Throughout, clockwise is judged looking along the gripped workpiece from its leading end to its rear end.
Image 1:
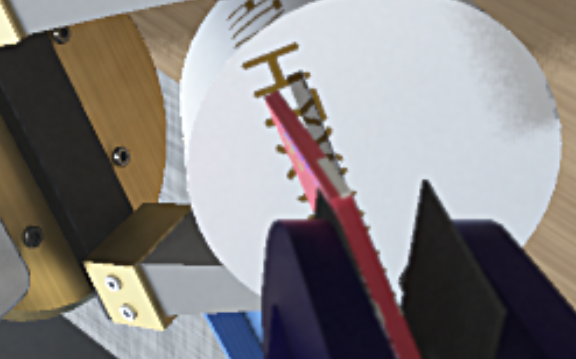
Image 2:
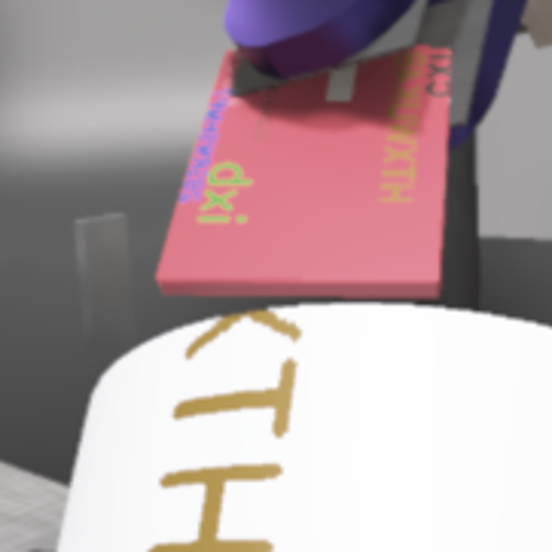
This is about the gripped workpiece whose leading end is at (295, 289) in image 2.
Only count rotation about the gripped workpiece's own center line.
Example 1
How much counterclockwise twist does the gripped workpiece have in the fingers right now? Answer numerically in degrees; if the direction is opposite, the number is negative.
-25

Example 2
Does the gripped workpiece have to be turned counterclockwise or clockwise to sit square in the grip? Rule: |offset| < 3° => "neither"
counterclockwise
